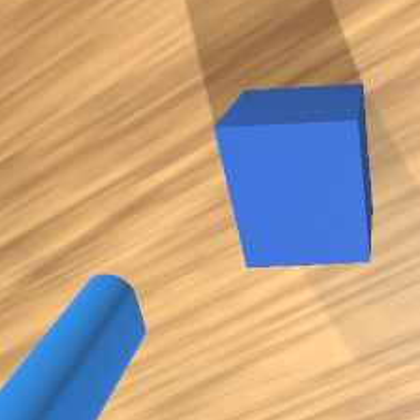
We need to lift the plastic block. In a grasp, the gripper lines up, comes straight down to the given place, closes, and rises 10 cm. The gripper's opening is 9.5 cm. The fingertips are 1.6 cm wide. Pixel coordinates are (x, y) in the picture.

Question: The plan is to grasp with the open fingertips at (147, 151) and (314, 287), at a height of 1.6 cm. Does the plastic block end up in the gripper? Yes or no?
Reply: No
